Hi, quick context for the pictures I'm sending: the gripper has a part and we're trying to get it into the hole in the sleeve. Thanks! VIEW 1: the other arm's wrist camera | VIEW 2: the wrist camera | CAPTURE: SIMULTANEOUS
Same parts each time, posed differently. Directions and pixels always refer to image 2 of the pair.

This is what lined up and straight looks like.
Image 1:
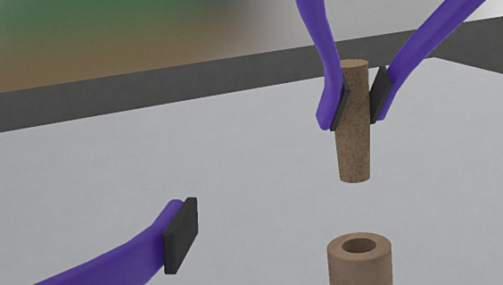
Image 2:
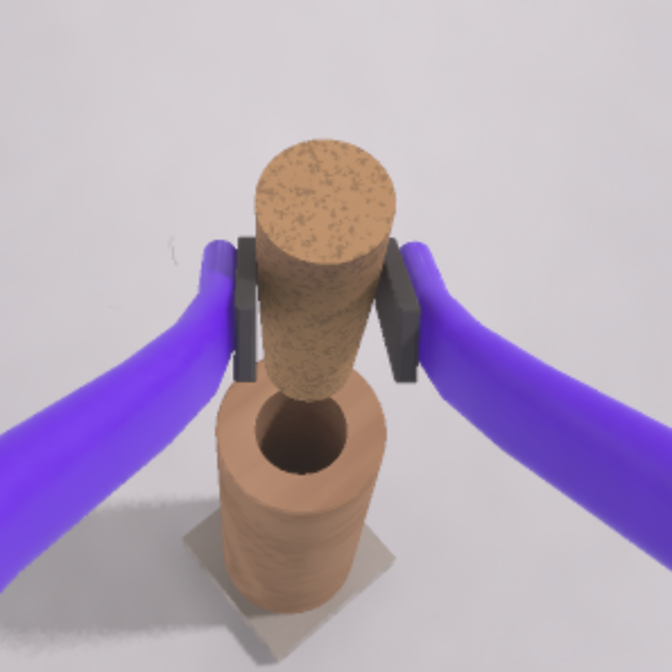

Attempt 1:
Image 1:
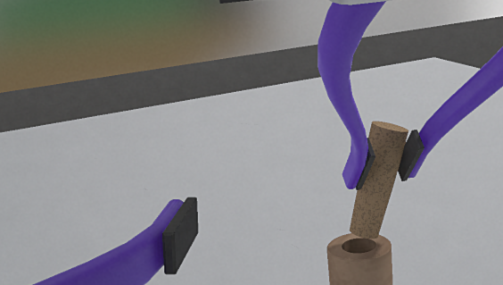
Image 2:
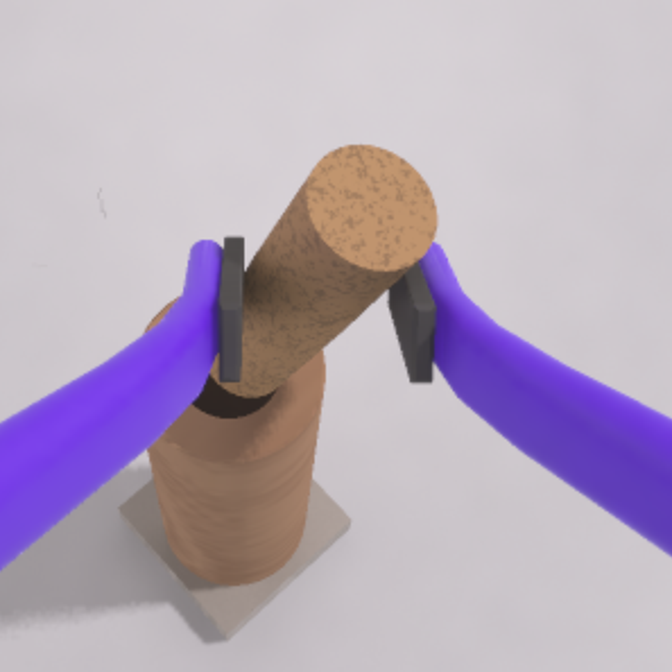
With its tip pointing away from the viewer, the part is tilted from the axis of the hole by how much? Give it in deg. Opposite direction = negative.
1
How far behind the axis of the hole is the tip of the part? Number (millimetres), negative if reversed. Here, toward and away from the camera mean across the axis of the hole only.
0.1
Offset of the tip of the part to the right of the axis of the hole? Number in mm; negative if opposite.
2.2
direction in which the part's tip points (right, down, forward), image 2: [-0.31, 0.42, 0.85]
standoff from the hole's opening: 4.6 mm

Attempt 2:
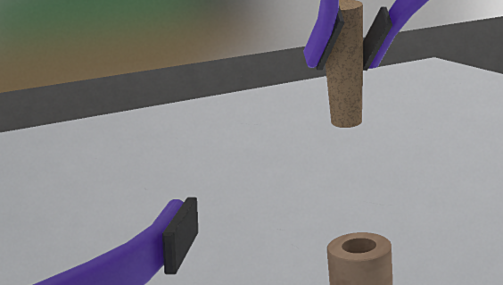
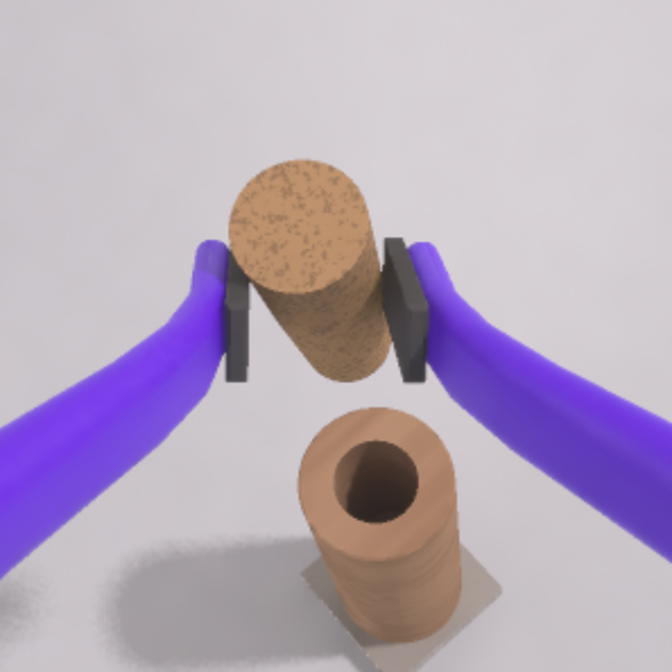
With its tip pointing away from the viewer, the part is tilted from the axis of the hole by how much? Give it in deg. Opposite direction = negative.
7
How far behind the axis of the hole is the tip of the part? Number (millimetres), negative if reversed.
4.3
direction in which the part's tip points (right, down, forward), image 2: [0.16, 0.33, 0.93]
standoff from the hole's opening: 47.5 mm

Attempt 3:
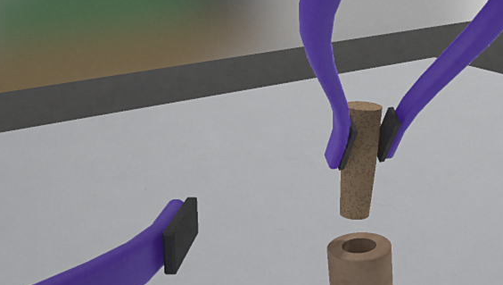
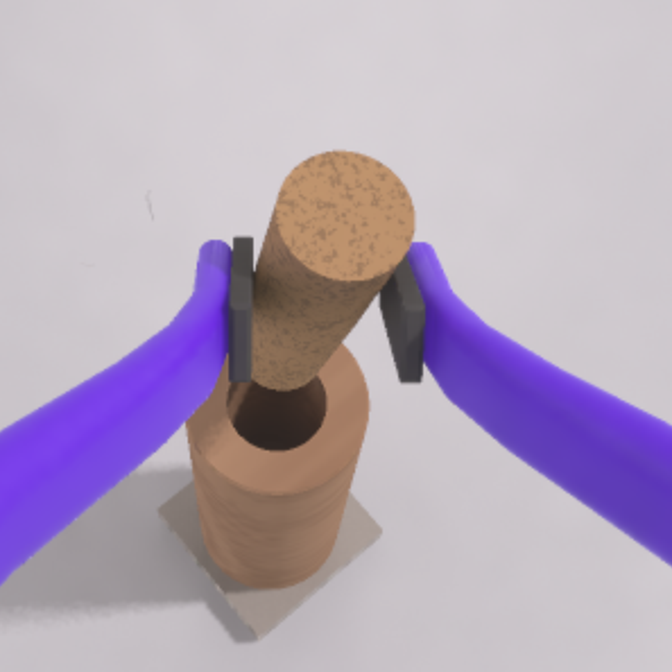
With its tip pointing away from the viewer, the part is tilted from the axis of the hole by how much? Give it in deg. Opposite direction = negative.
1
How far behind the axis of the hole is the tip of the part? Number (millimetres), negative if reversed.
3.6
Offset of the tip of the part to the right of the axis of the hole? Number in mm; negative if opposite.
0.1
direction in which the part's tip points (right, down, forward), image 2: [-0.15, 0.38, 0.91]
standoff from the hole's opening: 11.5 mm
